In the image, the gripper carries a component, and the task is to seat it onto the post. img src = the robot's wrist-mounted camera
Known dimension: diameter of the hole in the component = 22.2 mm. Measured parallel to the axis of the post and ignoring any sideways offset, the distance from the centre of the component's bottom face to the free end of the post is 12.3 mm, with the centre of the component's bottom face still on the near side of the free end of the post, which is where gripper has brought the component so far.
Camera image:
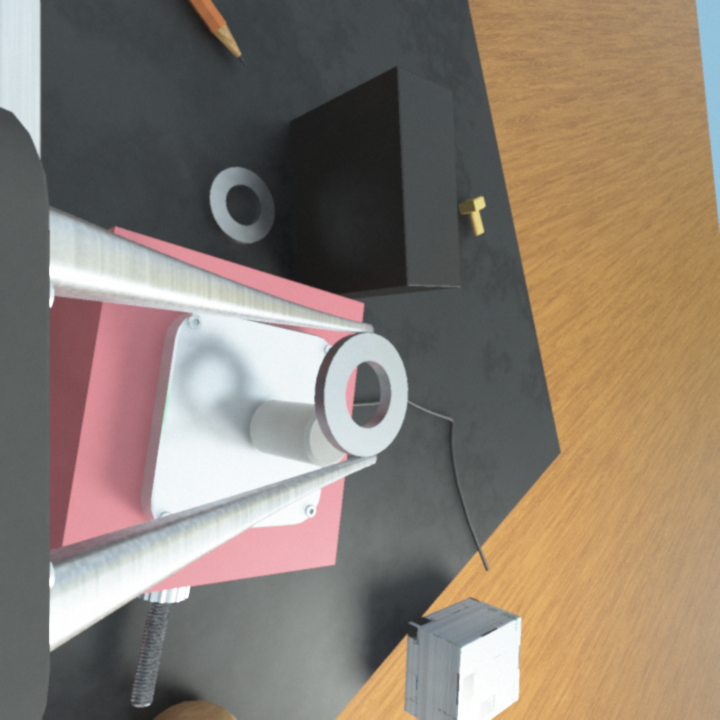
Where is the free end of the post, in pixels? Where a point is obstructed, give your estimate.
x=330, y=436
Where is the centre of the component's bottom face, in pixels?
x=358, y=393
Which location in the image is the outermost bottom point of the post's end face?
x=327, y=463
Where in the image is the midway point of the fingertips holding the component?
x=370, y=393
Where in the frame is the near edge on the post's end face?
x=310, y=435
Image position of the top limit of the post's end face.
x=334, y=409
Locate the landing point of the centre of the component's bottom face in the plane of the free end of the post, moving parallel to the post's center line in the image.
x=334, y=392
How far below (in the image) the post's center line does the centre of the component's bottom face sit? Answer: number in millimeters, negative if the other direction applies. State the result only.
-15.5
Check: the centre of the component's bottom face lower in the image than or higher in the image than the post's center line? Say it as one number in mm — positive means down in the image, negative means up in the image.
-15.5
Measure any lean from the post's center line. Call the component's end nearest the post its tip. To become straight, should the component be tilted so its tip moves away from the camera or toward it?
It should be tilted so its tip moves away from the camera.
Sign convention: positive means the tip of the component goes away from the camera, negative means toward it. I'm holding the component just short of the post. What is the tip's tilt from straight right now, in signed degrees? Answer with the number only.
-3
